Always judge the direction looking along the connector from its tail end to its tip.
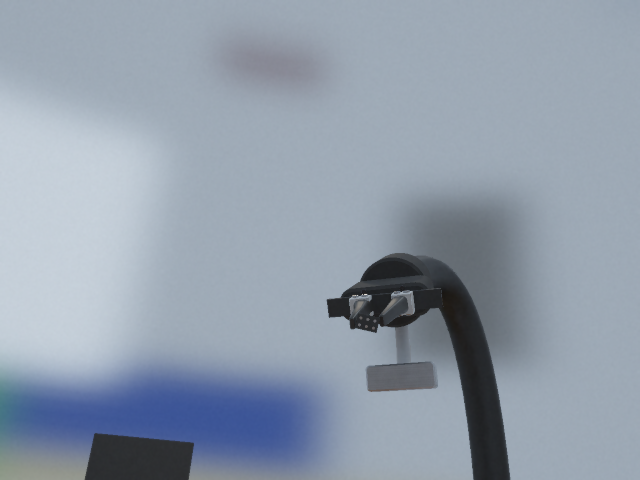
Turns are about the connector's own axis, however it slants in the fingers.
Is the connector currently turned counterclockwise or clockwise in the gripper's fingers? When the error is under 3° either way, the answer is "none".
counterclockwise
